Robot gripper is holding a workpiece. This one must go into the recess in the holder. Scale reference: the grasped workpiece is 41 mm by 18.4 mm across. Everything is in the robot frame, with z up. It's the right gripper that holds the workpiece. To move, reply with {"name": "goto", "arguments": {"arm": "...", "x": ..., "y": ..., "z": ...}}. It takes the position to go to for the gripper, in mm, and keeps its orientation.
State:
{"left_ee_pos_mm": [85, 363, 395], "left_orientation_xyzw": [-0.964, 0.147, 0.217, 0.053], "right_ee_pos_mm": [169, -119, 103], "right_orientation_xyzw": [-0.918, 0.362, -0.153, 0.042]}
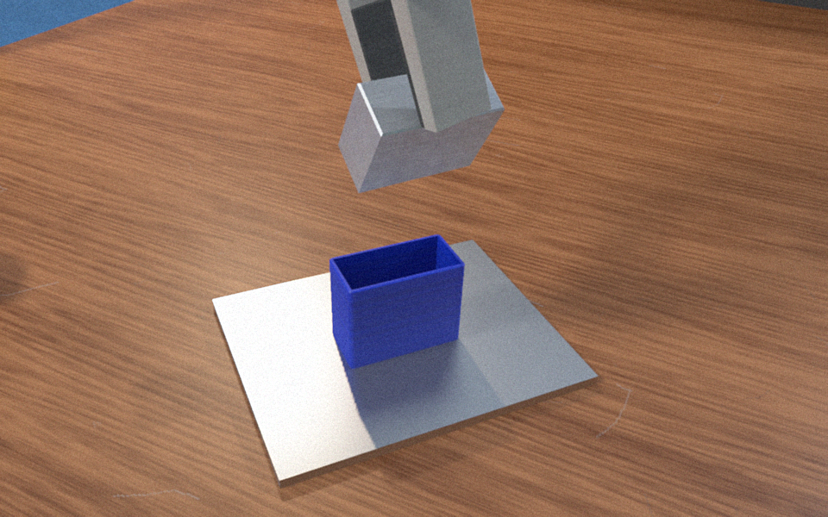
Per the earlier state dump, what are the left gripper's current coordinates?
[85, 363, 395]
